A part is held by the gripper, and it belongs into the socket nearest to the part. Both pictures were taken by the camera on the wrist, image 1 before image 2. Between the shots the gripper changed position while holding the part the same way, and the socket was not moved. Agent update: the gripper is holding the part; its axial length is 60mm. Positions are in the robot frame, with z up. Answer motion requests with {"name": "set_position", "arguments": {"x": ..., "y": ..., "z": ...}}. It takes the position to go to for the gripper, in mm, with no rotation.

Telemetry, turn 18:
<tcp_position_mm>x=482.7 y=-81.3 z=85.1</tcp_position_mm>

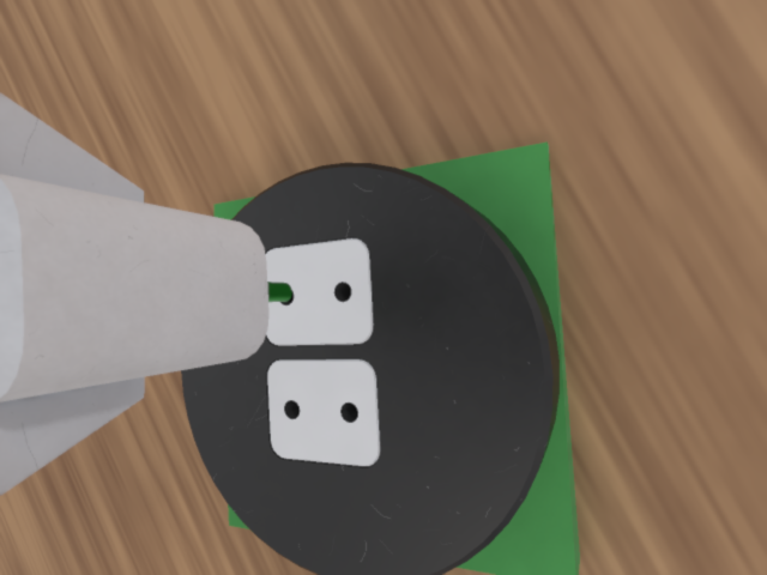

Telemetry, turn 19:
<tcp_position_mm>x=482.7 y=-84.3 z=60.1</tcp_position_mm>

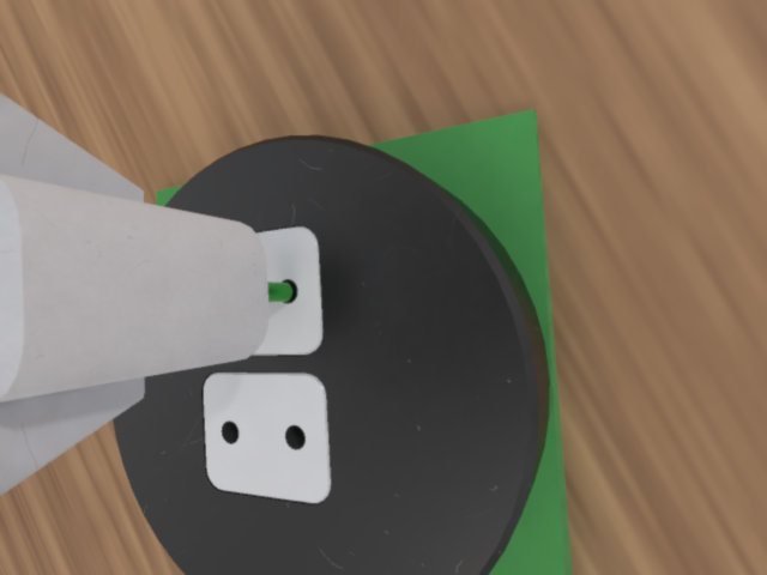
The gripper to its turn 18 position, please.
{"name": "set_position", "arguments": {"x": 482.7, "y": -81.3, "z": 85.1}}
